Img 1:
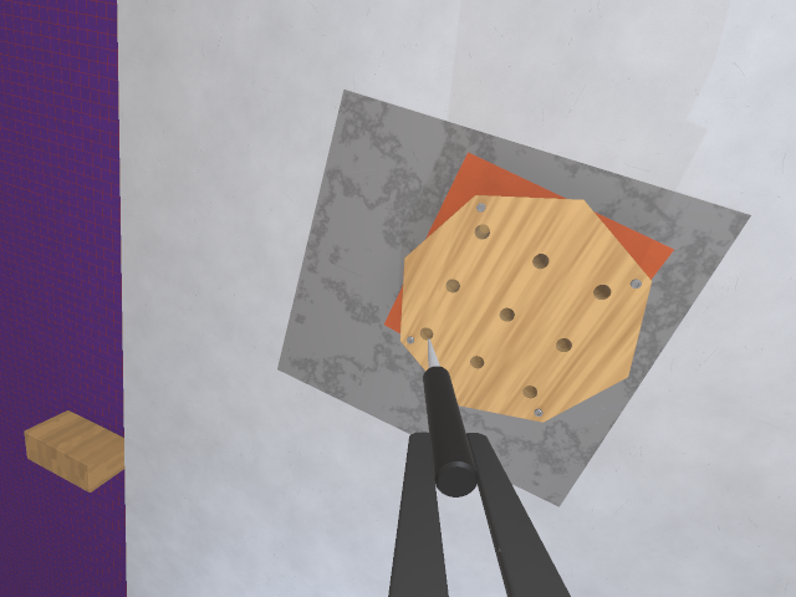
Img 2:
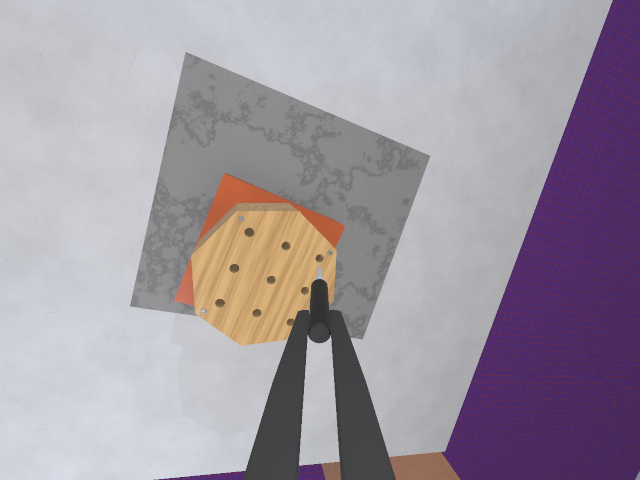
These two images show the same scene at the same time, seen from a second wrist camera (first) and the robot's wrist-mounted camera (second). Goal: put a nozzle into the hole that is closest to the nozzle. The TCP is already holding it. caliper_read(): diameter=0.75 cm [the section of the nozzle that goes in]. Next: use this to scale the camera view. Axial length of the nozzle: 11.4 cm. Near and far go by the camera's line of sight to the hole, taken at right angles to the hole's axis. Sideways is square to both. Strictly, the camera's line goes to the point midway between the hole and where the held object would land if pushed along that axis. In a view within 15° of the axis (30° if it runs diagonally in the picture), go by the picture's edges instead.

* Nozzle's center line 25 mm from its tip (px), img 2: (319, 275)
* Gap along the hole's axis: 14.3 mm
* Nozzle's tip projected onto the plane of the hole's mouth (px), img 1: (433, 331)
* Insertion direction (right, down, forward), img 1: [0.28, -0.24, 0.93]
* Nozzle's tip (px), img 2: (319, 265)
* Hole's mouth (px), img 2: (319, 258)
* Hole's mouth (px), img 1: (426, 333)
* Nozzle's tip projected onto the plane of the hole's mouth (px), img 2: (315, 260)
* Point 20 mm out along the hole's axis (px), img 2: (325, 264)

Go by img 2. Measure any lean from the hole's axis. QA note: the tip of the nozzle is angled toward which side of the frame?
Right
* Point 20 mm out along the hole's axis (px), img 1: (420, 345)
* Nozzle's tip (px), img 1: (428, 339)
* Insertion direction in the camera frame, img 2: [-0.27, -0.24, 0.93]
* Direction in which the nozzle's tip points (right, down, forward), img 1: [0.01, -0.25, 0.97]

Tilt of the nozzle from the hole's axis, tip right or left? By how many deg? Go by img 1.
14.0° left

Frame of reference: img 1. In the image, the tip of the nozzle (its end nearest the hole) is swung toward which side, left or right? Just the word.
left
